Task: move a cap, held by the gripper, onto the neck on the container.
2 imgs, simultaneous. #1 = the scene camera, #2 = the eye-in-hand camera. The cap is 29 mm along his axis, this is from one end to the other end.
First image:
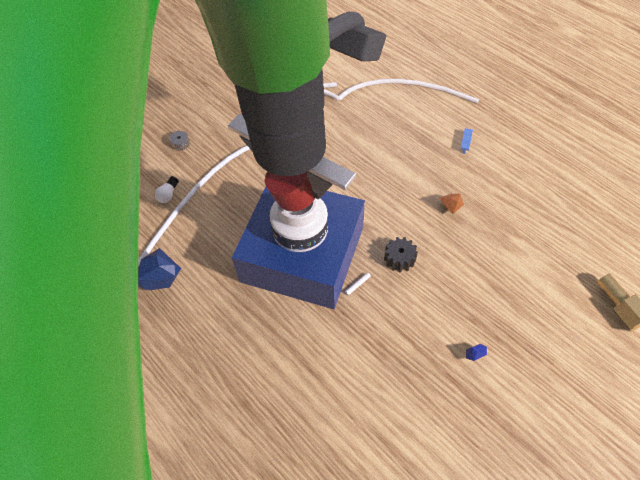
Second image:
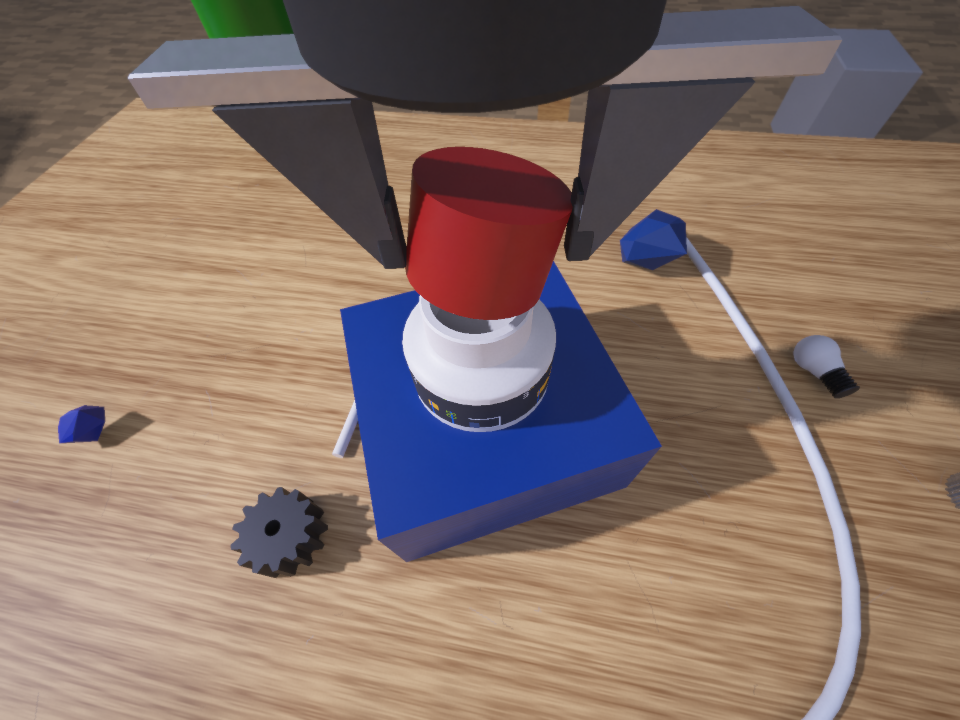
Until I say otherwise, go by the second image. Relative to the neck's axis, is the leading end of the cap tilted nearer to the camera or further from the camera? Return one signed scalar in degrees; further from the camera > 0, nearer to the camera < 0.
-10
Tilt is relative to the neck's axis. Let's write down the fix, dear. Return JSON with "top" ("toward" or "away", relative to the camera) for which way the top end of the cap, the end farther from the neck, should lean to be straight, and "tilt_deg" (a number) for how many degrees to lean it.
{"top": "toward", "tilt_deg": 10}
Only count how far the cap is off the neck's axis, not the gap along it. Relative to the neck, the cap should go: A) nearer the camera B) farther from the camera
B
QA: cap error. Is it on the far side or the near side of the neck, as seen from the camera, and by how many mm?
Near side, 2 mm
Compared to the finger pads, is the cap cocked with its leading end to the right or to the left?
left
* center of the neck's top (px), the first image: (297, 201)
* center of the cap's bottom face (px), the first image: (297, 192)
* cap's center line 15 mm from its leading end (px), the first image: (291, 183)
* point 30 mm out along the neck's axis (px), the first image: (294, 182)
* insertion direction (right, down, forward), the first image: [0.02, 0.53, 0.85]
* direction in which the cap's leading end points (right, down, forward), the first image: [0.31, 0.49, 0.82]
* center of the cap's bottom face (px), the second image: (474, 274)
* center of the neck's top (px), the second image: (476, 296)
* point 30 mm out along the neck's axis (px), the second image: (471, 221)
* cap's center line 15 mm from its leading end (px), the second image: (484, 230)
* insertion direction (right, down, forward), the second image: [0.04, 0.55, 0.84]
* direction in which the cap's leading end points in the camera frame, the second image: [-0.19, 0.68, 0.71]
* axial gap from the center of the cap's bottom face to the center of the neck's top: 12 mm
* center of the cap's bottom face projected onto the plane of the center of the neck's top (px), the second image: (476, 300)
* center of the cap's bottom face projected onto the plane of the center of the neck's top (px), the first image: (298, 200)
